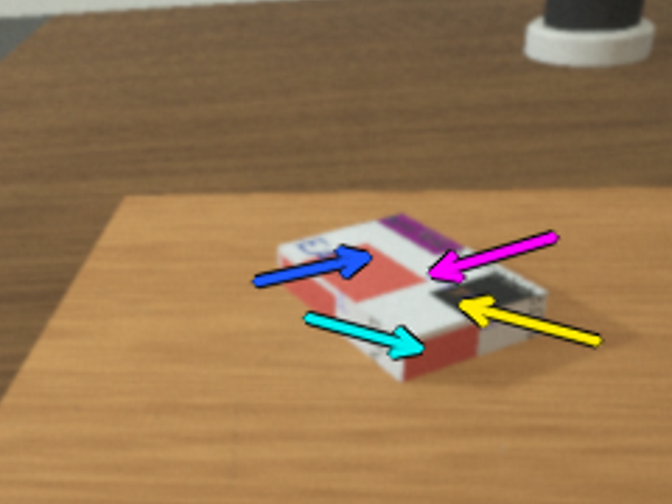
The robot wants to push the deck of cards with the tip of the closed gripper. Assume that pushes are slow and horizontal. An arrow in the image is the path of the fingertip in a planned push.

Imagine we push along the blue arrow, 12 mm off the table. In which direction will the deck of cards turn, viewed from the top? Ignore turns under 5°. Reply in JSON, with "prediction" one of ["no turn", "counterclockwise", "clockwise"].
{"prediction": "clockwise"}
